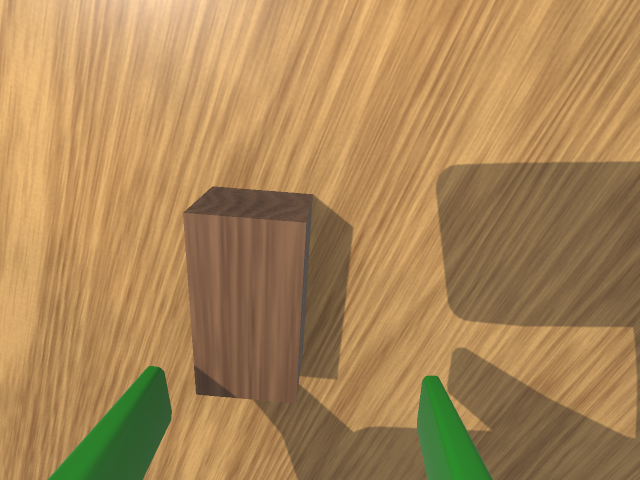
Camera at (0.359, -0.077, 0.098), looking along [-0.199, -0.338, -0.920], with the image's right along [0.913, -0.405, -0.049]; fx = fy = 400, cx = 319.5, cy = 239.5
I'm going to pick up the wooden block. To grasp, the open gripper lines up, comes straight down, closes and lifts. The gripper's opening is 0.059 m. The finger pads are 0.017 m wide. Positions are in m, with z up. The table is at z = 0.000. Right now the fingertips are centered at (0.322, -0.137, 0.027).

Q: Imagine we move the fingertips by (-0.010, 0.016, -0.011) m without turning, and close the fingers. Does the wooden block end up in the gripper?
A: Yes.
